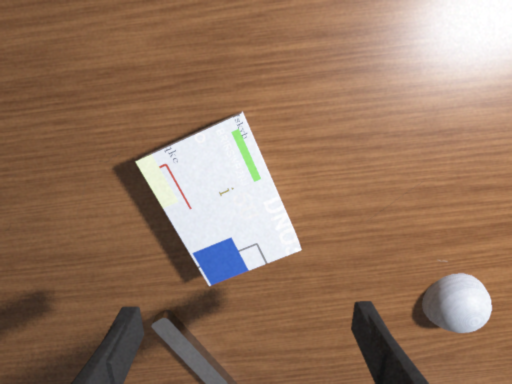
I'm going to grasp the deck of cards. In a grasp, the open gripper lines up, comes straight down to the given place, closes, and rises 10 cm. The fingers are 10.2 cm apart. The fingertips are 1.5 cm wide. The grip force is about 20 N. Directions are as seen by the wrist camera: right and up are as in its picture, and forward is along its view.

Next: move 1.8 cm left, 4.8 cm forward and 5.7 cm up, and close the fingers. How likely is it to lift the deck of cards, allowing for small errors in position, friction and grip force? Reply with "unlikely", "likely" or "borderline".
likely

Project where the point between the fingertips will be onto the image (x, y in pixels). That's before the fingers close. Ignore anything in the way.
(223, 199)

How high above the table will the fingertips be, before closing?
0.7 cm
